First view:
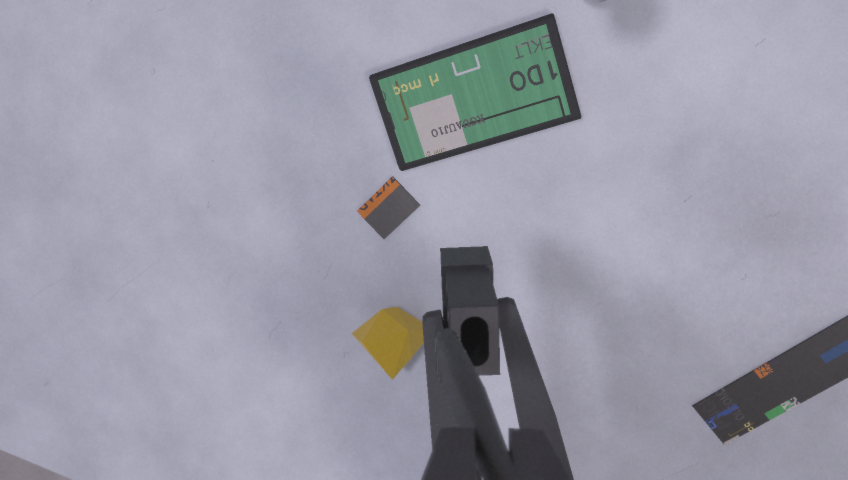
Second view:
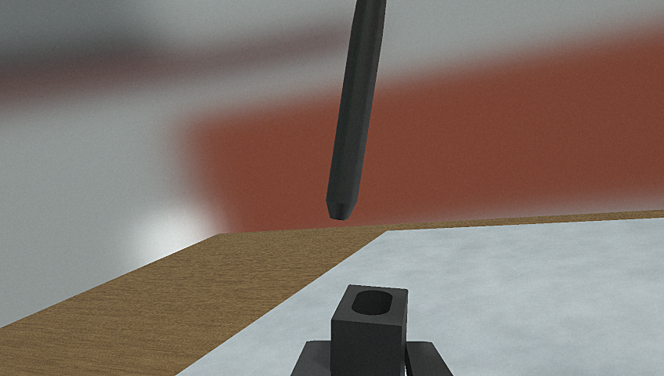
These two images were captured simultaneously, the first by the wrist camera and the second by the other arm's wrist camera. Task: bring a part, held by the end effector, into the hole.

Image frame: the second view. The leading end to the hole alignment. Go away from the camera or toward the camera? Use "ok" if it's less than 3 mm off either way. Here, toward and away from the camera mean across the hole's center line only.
Toward
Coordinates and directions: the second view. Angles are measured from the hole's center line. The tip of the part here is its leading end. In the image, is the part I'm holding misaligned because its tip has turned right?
No
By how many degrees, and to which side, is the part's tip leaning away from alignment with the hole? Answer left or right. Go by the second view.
7 degrees, left
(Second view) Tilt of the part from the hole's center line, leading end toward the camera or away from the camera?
Toward
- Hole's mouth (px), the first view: (474, 341)
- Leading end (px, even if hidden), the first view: (444, 348)
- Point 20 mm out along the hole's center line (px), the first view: (479, 371)
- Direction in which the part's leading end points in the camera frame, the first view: [-0.10, -0.15, 0.98]
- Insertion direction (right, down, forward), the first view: [0.01, -0.25, 0.97]
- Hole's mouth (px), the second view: (372, 301)
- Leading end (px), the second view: (339, 217)
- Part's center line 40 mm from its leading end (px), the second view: (366, 42)
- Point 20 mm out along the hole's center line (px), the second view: (375, 213)
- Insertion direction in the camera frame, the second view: [-0.02, 0.99, 0.15]
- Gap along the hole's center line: 17.3 mm
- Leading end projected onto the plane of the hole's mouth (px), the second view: (337, 290)
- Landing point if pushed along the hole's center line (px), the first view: (443, 324)
